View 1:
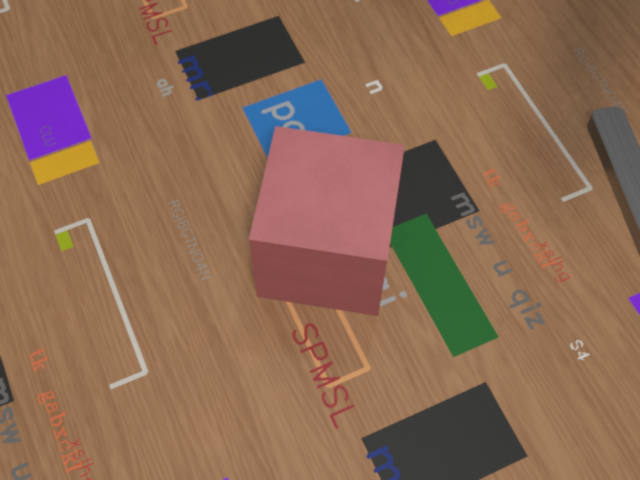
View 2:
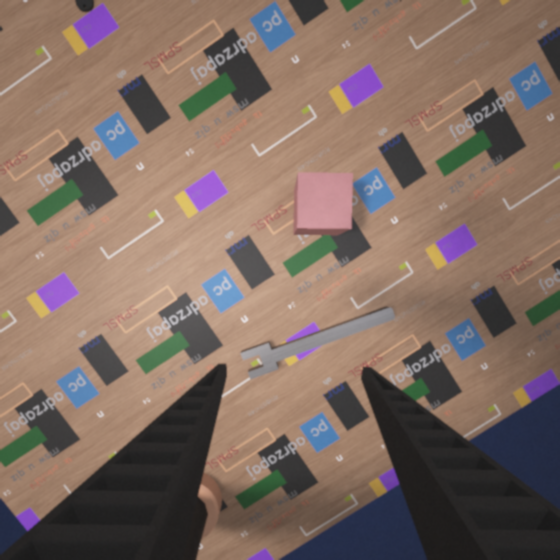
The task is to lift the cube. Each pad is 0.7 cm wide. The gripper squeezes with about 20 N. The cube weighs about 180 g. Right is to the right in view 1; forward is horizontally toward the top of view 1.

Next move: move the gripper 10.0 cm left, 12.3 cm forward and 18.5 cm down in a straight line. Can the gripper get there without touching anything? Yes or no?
No
